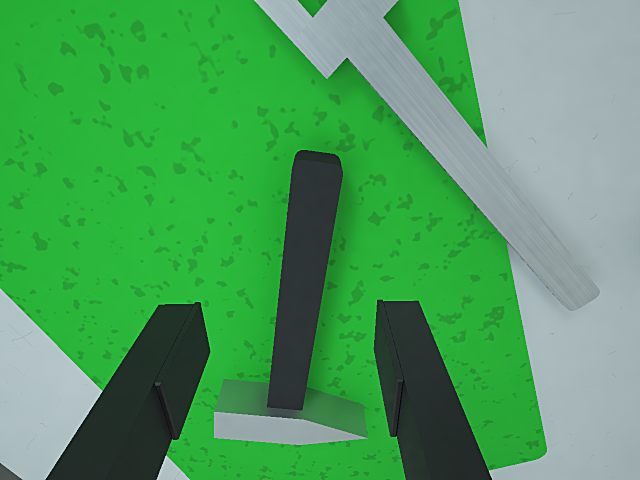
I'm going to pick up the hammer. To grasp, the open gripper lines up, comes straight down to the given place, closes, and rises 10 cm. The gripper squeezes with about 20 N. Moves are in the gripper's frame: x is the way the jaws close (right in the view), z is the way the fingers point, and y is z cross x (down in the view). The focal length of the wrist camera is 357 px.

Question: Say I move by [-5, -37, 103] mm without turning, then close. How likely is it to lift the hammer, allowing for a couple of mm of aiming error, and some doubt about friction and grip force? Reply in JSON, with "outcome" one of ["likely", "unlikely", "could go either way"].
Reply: {"outcome": "unlikely"}

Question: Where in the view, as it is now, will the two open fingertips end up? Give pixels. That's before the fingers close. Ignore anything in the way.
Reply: [240, 140] and [342, 138]

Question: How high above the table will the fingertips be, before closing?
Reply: 6 mm

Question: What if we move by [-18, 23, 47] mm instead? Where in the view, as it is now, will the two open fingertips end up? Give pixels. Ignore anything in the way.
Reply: [203, 299] and [318, 297]

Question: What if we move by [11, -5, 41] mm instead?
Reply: [259, 250] and [389, 248]

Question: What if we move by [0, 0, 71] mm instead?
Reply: [246, 230] and [354, 228]

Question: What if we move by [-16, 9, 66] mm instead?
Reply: [214, 251] and [322, 249]
